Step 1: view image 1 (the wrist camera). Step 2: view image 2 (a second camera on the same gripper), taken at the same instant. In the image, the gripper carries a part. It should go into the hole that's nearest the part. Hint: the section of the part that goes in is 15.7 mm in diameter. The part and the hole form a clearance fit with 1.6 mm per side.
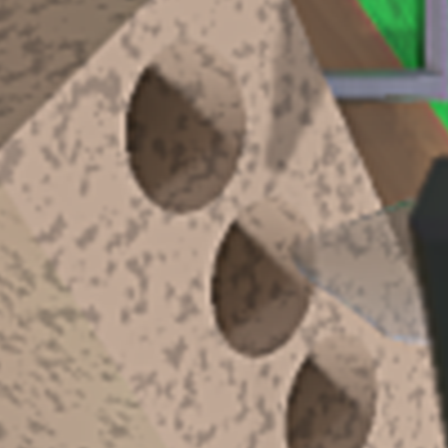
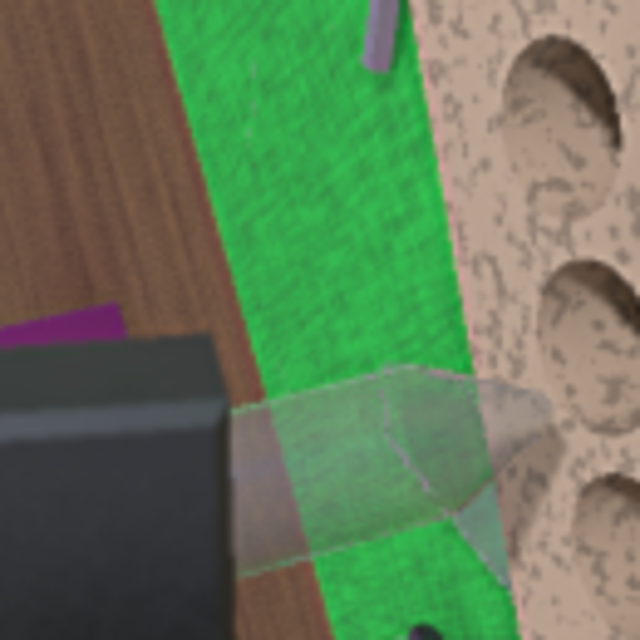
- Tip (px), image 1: [304, 255]
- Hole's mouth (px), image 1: [265, 277]
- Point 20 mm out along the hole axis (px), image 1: [408, 298]
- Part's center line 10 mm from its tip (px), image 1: [377, 265]
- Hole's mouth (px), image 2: [595, 348]
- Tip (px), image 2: [542, 410]
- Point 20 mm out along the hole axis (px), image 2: [433, 390]
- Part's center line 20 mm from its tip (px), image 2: [376, 455]
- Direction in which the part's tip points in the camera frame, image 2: [0.91, -0.23, 0.35]
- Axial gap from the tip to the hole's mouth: 8 mm
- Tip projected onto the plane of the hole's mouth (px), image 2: [603, 393]
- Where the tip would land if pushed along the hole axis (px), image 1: [250, 247]
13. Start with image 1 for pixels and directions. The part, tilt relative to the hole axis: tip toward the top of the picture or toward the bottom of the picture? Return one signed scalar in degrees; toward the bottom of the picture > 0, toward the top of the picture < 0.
0
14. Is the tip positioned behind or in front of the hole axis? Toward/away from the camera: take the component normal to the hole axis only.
In front
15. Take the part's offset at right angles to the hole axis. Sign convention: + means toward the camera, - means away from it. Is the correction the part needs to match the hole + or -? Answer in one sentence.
The correction is -.
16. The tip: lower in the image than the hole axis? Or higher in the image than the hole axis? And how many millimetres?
3 mm higher
